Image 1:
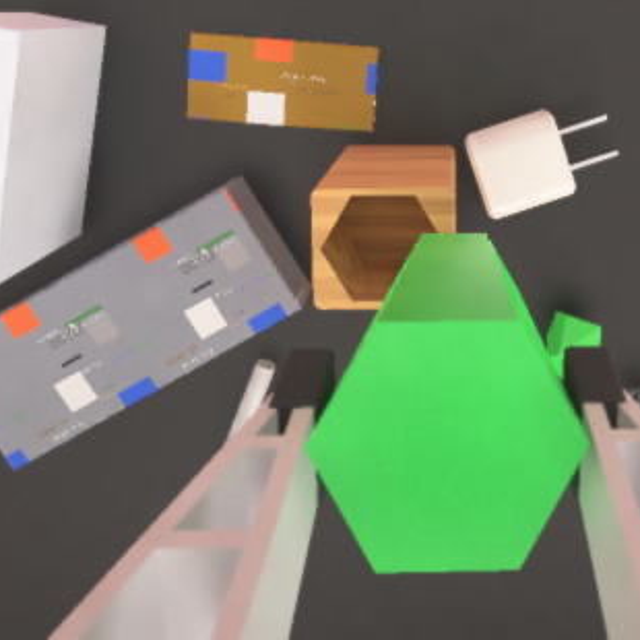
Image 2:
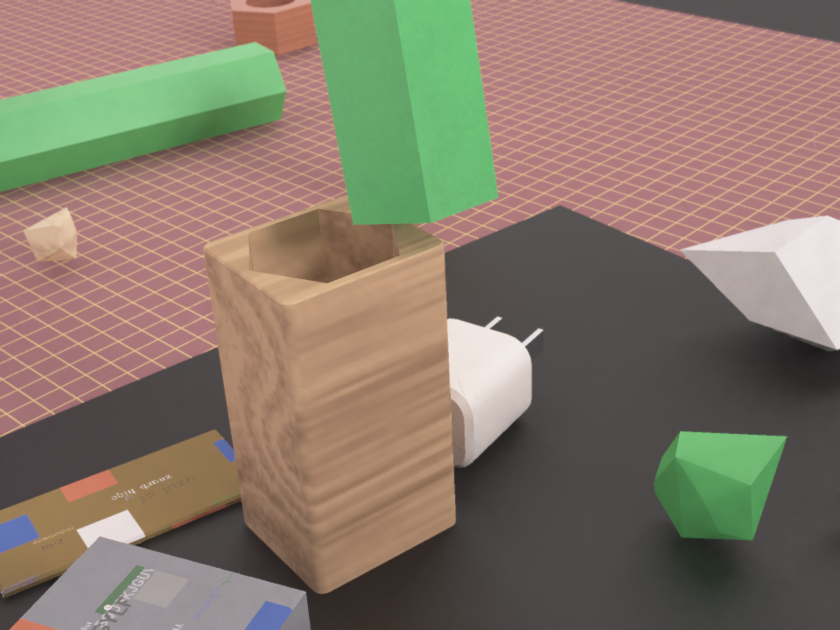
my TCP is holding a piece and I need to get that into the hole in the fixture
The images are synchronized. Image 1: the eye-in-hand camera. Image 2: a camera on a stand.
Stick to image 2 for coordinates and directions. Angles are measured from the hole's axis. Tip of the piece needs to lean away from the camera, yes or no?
Yes

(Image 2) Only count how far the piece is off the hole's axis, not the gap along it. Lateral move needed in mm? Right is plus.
-20.6 mm

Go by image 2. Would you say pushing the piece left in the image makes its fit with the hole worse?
No

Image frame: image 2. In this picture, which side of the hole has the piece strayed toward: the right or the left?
It has strayed toward the right.

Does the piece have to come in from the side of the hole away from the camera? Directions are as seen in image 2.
Yes

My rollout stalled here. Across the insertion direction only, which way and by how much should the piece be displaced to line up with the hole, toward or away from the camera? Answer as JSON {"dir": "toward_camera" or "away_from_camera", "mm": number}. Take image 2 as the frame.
{"dir": "toward_camera", "mm": 3.0}

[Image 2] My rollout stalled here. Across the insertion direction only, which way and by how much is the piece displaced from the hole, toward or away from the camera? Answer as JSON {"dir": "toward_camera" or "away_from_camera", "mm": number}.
{"dir": "away_from_camera", "mm": 3.0}

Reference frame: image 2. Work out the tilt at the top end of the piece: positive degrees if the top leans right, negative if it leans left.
-6°

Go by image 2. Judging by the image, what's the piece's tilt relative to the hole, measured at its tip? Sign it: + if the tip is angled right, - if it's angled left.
6°

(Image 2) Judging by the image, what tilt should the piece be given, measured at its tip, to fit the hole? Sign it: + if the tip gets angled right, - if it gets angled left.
-6°
